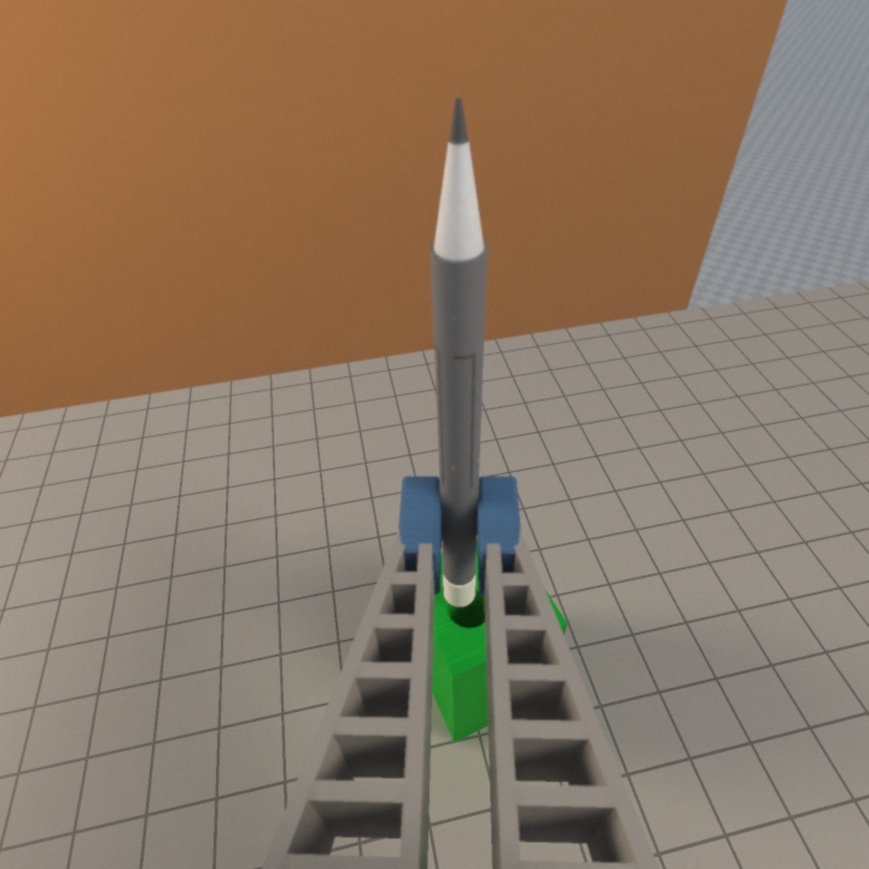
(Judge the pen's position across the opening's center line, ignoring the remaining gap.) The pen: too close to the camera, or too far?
Too far
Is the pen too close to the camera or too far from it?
Too far
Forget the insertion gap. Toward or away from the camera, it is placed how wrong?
Too far away from the camera
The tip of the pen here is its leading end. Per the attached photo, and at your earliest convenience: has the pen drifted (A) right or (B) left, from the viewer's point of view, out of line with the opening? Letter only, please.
B
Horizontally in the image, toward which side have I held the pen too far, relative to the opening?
The left.
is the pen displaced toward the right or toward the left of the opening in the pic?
toward the left
